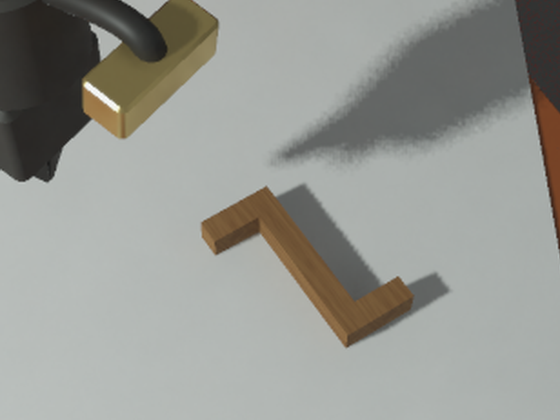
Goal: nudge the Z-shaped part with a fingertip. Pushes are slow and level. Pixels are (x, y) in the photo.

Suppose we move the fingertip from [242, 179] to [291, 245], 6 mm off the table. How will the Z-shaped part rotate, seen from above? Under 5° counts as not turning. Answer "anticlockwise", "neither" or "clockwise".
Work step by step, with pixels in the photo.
In the photo, it goes mostly down.
The center of mass is at [305, 265].
The push's line passes through the center of mass.
Pushing down, through the center of mass, slides it with almost no turn.
Answer: neither
